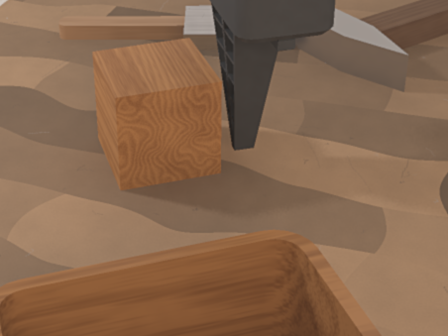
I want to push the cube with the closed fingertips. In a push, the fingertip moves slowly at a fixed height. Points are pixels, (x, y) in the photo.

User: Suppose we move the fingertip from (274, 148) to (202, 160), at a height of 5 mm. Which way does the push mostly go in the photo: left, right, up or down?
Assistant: left

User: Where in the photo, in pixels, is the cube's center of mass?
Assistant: (156, 111)

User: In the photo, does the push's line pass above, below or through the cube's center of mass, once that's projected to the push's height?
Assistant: Below it

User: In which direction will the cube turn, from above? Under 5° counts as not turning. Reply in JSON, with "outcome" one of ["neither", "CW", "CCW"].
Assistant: {"outcome": "CW"}
